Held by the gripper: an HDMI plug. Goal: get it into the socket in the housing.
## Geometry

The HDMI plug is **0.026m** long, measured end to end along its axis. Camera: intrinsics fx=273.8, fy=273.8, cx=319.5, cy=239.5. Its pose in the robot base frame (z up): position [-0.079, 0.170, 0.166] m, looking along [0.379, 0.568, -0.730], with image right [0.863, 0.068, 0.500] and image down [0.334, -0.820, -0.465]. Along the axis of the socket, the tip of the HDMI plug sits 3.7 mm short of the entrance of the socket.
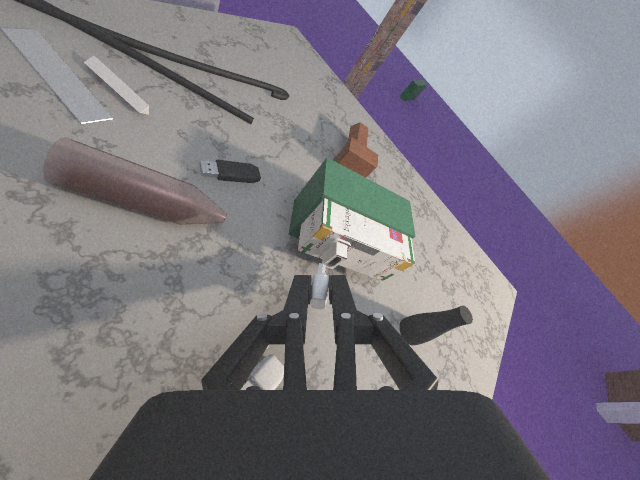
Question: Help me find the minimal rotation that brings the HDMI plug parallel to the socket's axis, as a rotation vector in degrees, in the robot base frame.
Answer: [3, 0, 5]

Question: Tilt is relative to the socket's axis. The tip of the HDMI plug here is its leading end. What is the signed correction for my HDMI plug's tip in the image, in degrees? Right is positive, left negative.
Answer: -2.3°

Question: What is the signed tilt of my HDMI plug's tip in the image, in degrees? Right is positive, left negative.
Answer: 2.3°

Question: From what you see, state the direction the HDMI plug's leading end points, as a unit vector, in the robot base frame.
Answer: [0.08, 1.00, -0.06]

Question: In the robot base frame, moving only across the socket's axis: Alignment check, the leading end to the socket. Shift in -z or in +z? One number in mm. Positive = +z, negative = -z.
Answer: 7.4

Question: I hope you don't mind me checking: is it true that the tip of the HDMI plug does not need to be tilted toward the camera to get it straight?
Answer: No

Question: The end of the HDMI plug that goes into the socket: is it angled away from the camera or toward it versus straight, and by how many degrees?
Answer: Away from the camera, 5.0°

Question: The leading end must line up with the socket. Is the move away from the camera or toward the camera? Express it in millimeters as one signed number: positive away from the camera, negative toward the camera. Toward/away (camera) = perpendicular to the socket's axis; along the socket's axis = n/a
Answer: -4.1

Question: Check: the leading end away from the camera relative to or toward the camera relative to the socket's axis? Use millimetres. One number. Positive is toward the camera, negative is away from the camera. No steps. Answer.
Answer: -4.1

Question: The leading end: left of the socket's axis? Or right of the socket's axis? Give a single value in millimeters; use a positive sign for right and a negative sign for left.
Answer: -7.8

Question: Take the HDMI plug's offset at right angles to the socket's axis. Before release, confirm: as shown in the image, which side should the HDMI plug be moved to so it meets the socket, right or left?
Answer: Right

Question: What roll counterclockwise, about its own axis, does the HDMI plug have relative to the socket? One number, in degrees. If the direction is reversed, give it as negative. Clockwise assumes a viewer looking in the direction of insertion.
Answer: 30.3

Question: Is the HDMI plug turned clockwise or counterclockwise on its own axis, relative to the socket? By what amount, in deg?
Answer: 30.3° counterclockwise

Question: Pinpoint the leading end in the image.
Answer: (322, 269)

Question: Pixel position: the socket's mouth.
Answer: (334, 262)

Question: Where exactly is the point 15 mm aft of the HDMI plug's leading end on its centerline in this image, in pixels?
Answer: (320, 288)

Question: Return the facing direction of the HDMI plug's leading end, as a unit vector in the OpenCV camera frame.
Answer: [0.11, -0.76, 0.64]

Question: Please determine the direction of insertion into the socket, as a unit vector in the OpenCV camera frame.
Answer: [0.07, -0.82, 0.57]

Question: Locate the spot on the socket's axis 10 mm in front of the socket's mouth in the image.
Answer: (333, 275)

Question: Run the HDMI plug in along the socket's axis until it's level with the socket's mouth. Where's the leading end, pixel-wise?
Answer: (322, 264)
